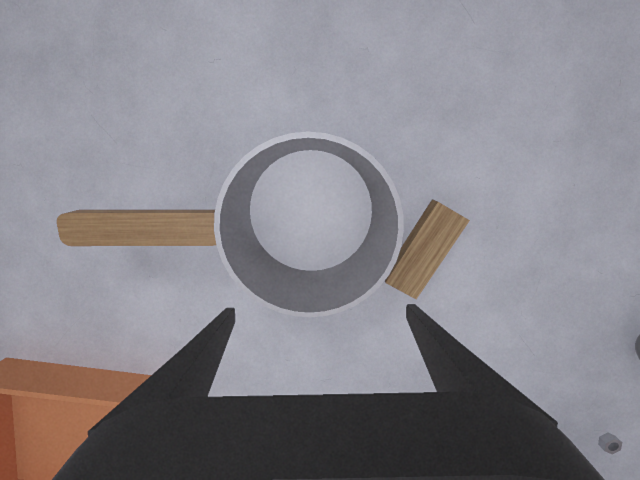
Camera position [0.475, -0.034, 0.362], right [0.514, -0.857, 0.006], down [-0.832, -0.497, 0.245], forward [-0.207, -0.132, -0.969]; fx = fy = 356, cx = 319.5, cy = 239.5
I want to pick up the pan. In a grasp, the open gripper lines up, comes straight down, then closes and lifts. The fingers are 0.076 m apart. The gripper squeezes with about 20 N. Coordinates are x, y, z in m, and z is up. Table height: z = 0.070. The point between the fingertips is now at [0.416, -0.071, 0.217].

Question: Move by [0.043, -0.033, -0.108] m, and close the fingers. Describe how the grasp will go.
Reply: It's held firmly, and lifts cleanly.

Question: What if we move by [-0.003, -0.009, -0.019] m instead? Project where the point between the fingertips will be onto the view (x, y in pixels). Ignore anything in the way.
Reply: [333, 308]

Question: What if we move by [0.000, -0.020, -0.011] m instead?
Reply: [356, 321]

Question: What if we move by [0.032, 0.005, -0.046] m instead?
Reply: [341, 224]
